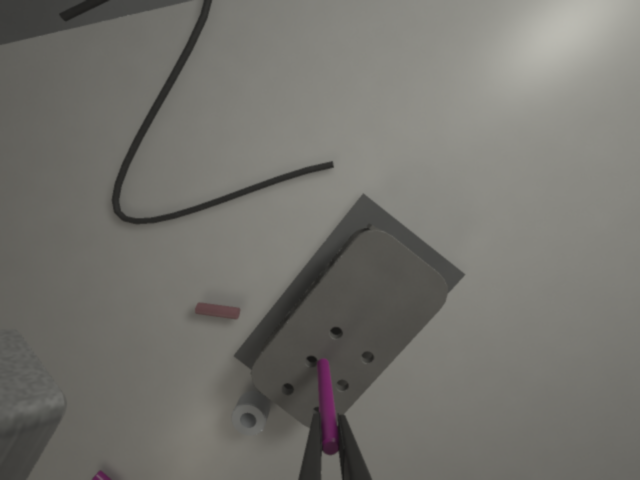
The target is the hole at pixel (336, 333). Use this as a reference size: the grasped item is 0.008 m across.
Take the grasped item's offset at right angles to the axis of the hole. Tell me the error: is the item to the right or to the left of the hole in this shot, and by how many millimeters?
To the left, 7.8 millimeters
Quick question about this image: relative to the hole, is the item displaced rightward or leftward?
It's displaced leftward.
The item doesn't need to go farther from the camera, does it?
No, it doesn't.
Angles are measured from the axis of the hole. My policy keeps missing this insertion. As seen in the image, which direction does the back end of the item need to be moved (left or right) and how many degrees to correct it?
Left, 5 degrees
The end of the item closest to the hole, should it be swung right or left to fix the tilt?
It should be swung right.
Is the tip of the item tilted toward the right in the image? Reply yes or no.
no
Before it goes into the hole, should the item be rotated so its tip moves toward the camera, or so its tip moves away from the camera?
It should be rotated so its tip moves toward the camera.
